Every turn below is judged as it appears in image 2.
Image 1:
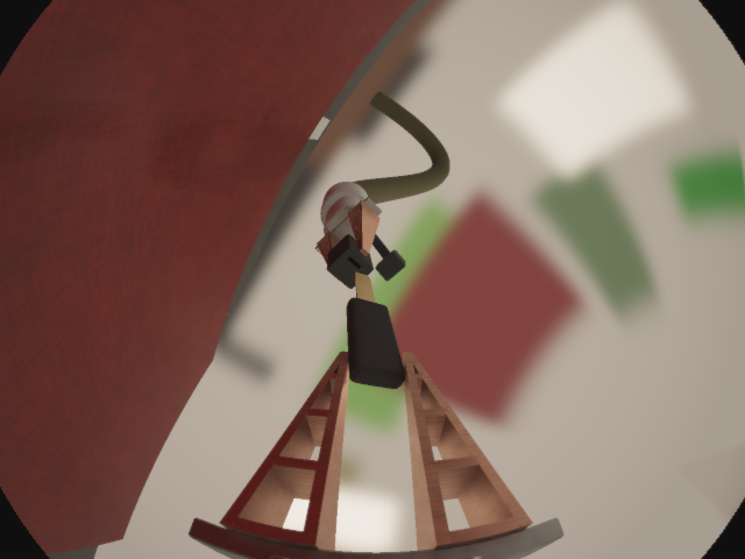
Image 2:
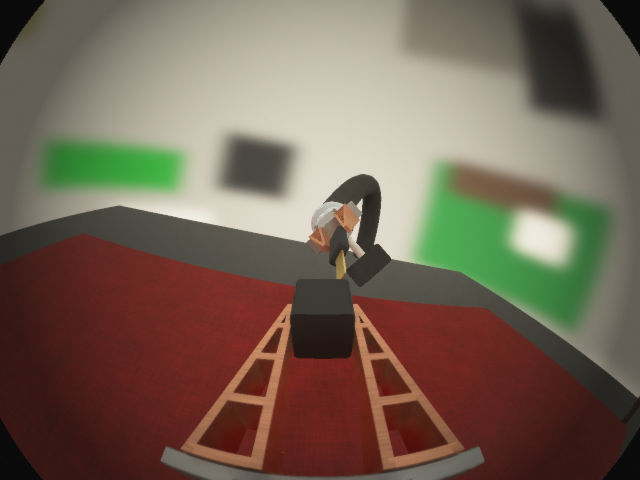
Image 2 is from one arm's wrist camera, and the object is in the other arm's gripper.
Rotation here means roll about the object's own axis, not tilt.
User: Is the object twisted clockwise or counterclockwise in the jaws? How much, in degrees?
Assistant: counterclockwise, 21°
